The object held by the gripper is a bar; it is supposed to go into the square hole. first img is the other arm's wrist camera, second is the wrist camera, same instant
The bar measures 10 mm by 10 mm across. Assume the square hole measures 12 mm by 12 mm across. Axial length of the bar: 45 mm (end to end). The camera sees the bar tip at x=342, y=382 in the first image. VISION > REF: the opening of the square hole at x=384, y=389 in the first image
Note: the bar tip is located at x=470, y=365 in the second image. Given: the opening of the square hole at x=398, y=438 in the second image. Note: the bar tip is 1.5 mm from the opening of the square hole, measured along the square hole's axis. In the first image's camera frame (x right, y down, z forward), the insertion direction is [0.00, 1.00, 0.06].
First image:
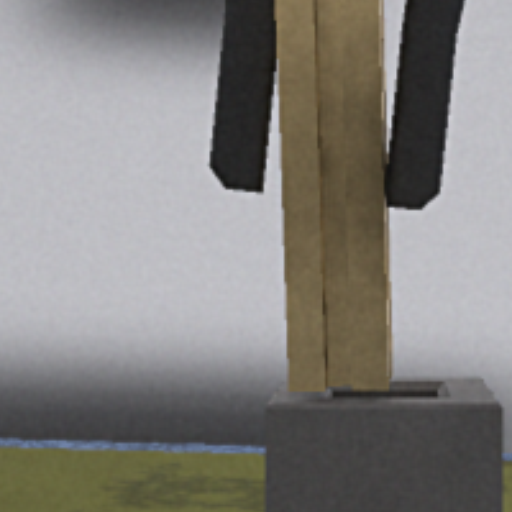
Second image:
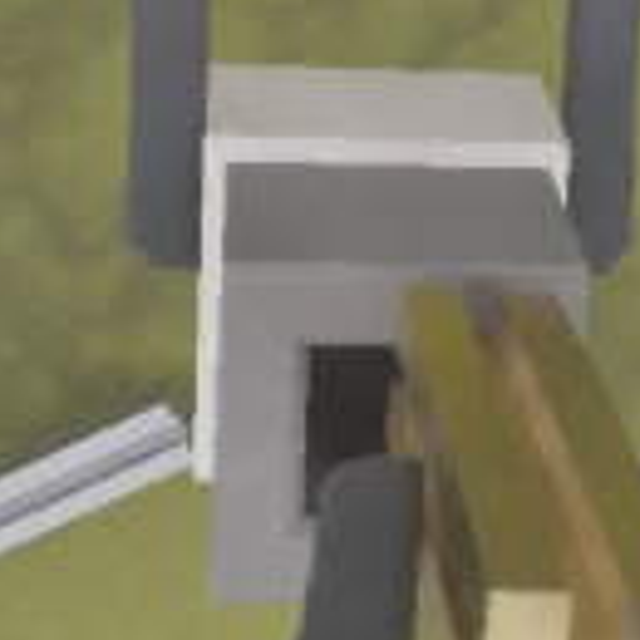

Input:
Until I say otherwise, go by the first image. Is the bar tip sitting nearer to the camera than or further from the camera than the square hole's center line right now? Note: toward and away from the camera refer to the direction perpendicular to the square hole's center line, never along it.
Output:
nearer
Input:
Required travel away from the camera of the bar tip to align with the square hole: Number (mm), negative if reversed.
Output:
+5.6
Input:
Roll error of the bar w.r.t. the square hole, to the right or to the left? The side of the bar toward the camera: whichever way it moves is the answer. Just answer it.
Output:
left
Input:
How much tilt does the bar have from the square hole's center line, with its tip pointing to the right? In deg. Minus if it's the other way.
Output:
+1.5
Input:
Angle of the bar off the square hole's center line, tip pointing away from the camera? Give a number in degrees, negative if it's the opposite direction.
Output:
+3.1
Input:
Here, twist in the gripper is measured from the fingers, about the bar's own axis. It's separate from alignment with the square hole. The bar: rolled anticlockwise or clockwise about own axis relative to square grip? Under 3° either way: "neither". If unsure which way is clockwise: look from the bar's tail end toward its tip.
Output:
clockwise
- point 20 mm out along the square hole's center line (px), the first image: x=384, y=203
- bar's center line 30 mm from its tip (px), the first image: x=334, y=88
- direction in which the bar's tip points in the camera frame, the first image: [0.02, 0.99, 0.11]
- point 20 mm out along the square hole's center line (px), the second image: x=419, y=585
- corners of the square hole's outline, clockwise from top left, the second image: x=309, y=349, x=496, y=351, x=485, y=524, x=301, y=524
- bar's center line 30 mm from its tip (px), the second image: x=539, y=560
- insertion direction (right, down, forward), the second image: [-0.12, -0.19, 0.97]
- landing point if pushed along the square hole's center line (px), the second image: x=468, y=356
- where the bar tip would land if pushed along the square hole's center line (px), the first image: x=342, y=396
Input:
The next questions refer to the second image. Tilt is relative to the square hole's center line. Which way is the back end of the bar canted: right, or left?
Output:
It's canted right.
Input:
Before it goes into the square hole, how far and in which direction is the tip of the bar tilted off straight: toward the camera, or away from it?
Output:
2.7° away from the camera
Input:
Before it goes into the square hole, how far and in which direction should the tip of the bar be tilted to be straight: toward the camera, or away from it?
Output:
2.7° toward the camera
